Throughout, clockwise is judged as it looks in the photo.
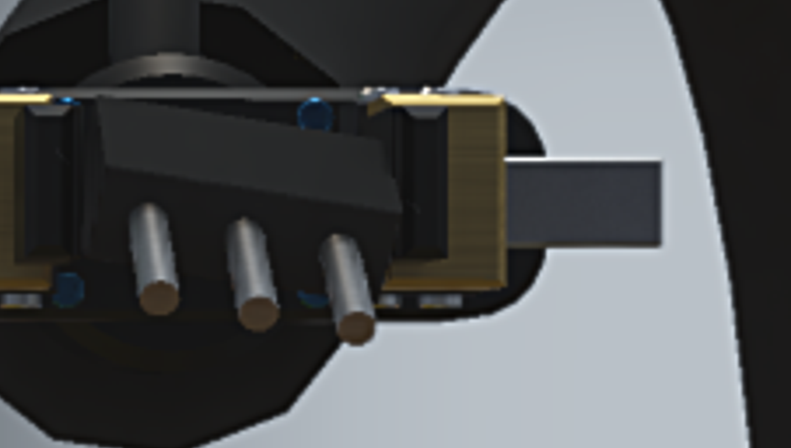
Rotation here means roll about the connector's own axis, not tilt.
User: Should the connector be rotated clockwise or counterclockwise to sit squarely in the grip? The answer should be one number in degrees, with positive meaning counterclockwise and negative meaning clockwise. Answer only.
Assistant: 9.9
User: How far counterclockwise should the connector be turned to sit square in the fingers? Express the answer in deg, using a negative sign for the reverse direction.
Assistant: 9.9
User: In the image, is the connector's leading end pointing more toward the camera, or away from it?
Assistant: Toward
